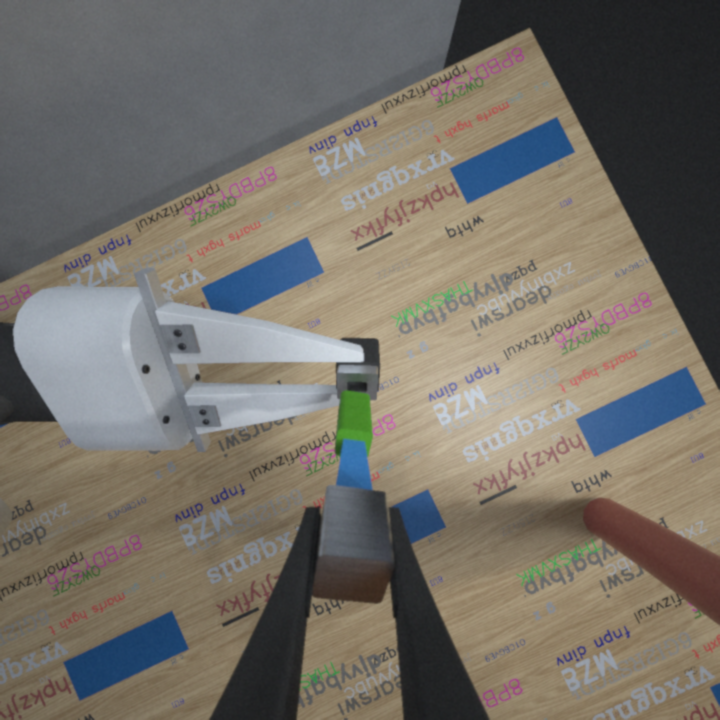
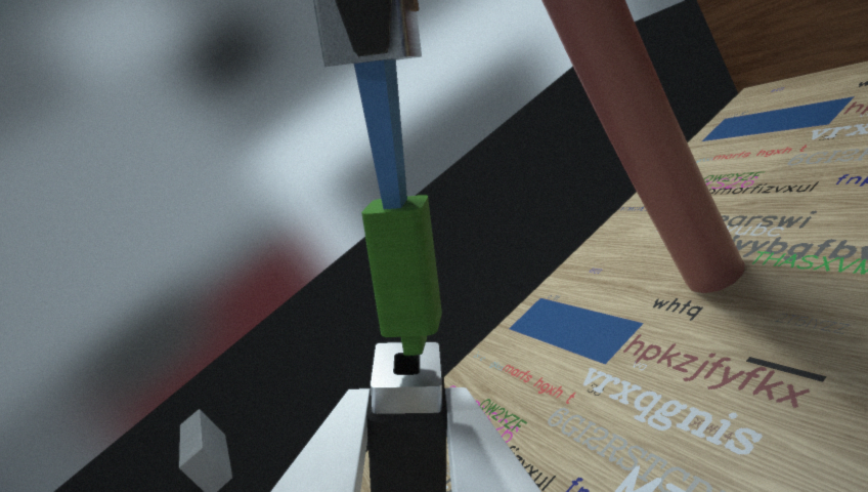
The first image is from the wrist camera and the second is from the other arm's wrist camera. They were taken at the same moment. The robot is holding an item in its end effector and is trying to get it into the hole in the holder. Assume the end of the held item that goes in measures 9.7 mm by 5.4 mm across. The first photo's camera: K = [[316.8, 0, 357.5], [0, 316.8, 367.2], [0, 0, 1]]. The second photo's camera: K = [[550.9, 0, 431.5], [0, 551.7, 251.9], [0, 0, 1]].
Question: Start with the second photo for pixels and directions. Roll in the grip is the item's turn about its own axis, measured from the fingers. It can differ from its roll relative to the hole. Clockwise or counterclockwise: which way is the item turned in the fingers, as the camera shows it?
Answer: clockwise
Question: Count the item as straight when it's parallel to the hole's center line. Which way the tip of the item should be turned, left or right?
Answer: It should be turned to the left.
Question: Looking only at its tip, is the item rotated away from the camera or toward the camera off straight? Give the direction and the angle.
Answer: Toward the camera, 2°
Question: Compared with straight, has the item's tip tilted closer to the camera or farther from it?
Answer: Closer to the camera.
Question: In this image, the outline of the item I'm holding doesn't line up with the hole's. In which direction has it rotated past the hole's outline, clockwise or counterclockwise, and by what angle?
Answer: Clockwise, 9°.
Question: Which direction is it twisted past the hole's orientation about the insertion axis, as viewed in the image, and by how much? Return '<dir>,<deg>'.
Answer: clockwise,9
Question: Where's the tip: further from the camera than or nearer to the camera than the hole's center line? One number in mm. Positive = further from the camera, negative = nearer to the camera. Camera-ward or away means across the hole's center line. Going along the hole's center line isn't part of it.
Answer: -1.6
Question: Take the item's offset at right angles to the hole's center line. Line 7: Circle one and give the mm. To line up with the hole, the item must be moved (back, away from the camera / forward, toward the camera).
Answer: Back, away from the camera, 1.6 mm
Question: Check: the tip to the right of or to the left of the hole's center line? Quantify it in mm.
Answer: 2.5 mm right
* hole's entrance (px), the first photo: (357, 387)
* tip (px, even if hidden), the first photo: (353, 397)
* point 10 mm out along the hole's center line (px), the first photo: (356, 397)
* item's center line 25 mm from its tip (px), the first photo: (353, 423)
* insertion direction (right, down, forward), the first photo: [0.03, -0.53, 0.85]
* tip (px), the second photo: (415, 346)
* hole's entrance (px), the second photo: (406, 363)
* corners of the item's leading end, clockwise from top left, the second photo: (409, 339), (426, 338), (422, 354), (403, 355)
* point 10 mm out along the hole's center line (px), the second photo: (406, 332)
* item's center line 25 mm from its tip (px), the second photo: (403, 262)
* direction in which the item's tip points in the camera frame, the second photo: [0.12, 0.94, 0.31]
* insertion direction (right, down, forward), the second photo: [0.00, 0.94, 0.35]
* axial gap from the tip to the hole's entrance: 6.2 mm
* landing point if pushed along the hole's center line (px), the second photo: (415, 366)
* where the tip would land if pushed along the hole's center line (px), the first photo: (354, 390)
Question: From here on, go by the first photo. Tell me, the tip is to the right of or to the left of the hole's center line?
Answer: left
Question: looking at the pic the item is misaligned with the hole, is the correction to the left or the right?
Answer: to the right
